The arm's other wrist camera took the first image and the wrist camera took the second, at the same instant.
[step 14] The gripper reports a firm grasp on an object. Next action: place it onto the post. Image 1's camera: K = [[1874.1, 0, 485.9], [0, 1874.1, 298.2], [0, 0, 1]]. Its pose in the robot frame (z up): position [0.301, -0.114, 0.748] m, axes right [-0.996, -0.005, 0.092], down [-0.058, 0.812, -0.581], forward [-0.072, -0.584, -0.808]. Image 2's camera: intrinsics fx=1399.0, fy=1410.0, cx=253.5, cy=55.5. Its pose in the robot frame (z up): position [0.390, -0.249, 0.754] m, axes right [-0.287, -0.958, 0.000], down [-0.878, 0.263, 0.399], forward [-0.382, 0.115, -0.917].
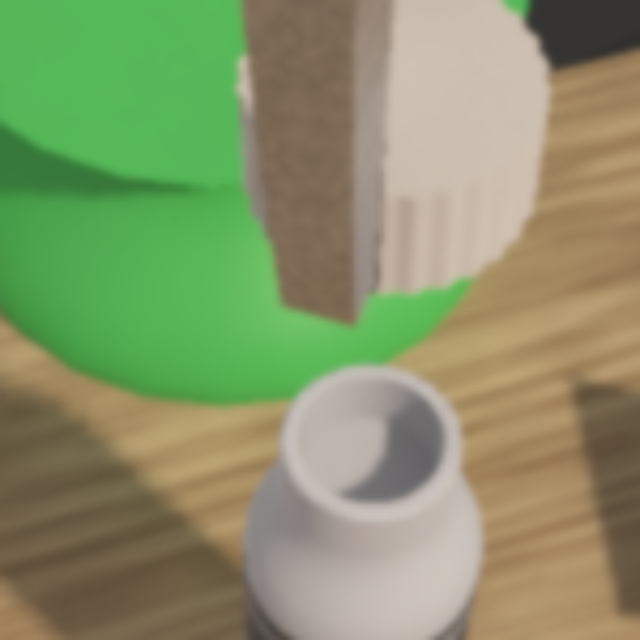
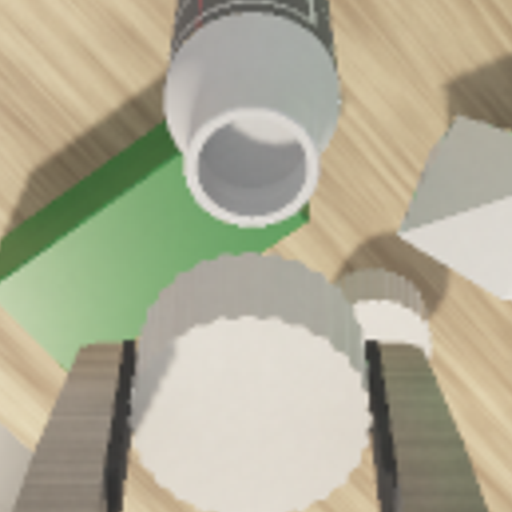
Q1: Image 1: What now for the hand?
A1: It's lined up and straight, so guide it straight on.
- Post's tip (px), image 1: [371, 439]
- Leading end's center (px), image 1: [390, 176]
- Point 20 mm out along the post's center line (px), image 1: [380, 335]
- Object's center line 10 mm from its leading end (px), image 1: [393, 101]
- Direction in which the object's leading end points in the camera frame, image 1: [-0.06, 0.58, 0.81]
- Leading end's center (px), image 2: [252, 350]
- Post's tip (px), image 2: [252, 168]
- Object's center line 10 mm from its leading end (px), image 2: [250, 403]
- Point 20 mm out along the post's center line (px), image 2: [252, 240]
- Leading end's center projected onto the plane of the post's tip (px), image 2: [252, 166]
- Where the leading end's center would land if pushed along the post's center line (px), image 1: [369, 438]
